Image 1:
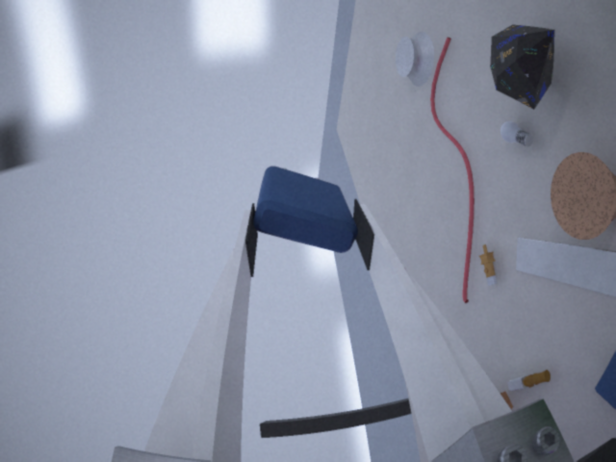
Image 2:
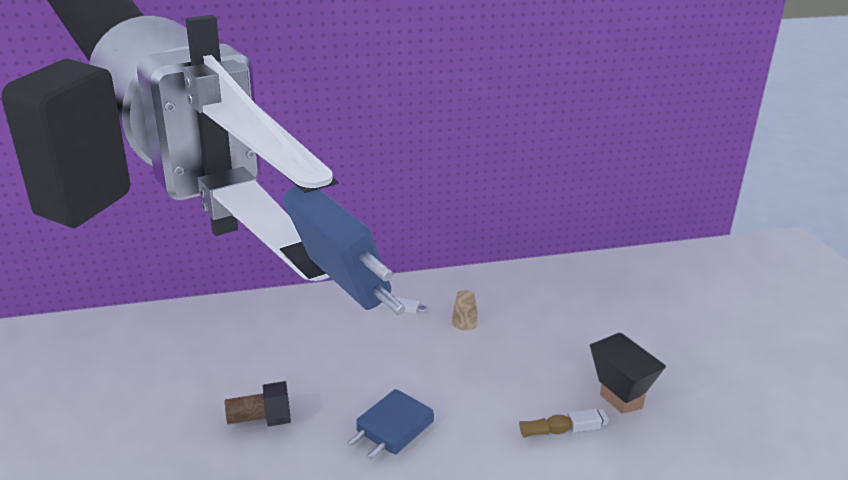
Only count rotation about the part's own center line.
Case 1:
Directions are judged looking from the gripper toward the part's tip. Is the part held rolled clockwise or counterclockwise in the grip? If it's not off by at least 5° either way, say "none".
clockwise

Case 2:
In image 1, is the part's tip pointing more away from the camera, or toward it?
away

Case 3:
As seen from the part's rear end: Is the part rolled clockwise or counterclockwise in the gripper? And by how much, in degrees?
20° clockwise

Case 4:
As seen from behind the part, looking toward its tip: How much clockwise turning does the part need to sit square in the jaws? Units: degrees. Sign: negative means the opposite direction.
-20
